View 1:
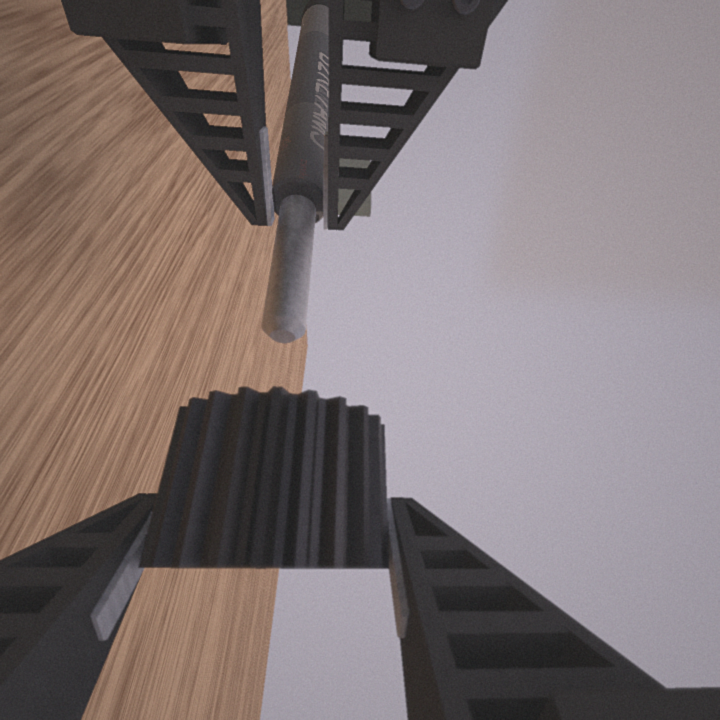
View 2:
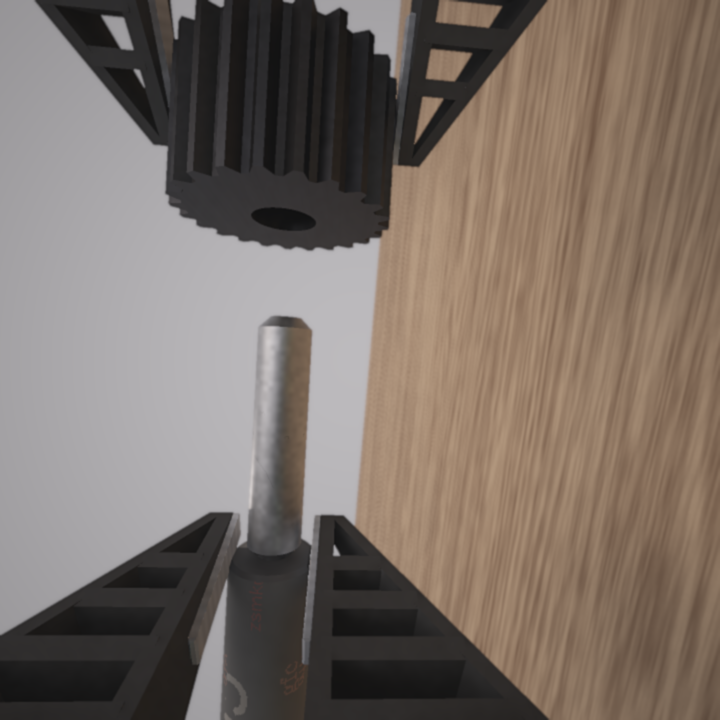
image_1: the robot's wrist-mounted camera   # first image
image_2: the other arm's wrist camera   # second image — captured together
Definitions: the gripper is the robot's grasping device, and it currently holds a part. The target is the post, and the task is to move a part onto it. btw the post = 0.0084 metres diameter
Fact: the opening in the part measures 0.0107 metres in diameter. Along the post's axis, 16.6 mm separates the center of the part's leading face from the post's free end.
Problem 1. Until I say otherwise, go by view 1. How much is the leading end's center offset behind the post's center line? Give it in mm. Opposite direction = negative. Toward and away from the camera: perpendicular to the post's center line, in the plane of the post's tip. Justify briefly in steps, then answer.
View 1: leading end at (285, 428), post at (282, 336)
View 2: leading end at (284, 220), post at (286, 317)
Let g be the gap along the axis, d the offset away from view 1's camera, and s the offset to the right in view 1
s ≈ 2.3 mm
In view 1 it looks 16.1 mm out along the axis: 0.85 g + 0.53 d - 0.01 s = 16.1
In view 2 it looks 16.2 mm out along the axis: 1.0 g - 0.09 d - 0.03 s = 16.2
Solving: g = 16.6 mm, d = 3.8 mm
=> 3.8
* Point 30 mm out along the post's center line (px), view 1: (262, 504)
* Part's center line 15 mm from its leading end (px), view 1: (275, 519)
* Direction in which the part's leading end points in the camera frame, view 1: [0.00, -0.87, 0.48]
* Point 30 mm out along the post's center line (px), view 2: (296, 126)
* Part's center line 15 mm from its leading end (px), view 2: (288, 130)
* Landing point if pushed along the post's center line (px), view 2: (279, 319)
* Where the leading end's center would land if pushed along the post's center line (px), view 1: (293, 347)
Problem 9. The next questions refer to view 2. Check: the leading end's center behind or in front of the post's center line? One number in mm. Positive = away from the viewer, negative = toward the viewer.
4.2
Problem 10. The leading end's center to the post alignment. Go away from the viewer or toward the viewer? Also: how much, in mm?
4.2 mm toward
